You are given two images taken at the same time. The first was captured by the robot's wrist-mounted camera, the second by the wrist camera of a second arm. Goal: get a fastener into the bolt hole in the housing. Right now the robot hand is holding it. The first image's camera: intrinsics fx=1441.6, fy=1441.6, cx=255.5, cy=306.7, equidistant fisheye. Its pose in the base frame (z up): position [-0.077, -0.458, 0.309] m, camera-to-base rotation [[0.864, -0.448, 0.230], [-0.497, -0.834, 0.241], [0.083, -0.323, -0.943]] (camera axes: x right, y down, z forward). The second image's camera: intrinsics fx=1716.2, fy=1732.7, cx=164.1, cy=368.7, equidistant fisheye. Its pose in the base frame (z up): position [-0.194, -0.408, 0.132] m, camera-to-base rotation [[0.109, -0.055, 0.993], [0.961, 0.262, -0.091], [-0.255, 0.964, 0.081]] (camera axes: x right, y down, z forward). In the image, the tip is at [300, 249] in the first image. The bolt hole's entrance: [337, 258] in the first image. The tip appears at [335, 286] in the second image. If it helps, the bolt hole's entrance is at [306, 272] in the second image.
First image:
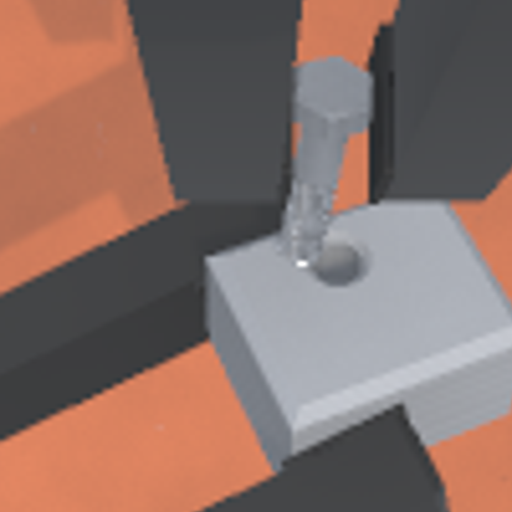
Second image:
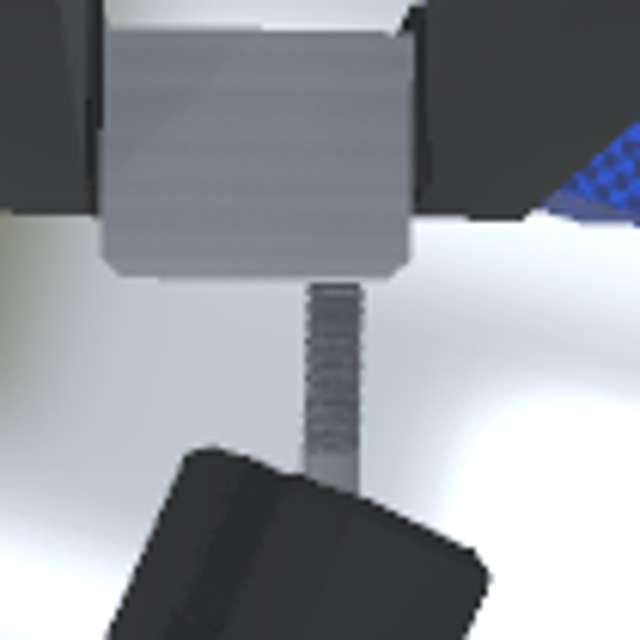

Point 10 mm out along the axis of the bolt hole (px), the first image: [341, 213]
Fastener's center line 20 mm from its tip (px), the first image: [321, 149]
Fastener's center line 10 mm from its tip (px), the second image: [333, 386]
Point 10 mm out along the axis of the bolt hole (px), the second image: [304, 371]
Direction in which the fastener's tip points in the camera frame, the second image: [0.00, -0.98, -0.21]
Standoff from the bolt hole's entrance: 0.1 cm
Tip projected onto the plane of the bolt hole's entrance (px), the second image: [335, 275]
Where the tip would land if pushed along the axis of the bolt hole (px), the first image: [300, 254]

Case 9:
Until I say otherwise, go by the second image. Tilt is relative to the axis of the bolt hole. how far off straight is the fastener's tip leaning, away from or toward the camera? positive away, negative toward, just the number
-5.9°

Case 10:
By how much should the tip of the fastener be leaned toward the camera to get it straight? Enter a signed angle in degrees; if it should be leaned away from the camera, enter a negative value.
-5.9°

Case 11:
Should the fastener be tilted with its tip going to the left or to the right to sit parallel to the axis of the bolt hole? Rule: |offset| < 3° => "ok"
ok

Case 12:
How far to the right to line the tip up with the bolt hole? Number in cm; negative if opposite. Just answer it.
-0.3

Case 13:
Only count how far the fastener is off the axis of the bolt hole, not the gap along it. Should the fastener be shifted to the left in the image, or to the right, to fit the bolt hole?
It should be shifted to the left.

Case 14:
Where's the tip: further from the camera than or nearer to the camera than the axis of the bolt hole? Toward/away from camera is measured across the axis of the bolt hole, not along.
Nearer

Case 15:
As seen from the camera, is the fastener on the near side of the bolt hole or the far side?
near

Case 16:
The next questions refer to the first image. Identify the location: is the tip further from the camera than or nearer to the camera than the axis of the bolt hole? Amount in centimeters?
0.0 cm

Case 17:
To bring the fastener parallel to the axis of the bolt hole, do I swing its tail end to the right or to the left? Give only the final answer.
Left

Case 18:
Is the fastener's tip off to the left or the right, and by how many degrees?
The left, 4.9°
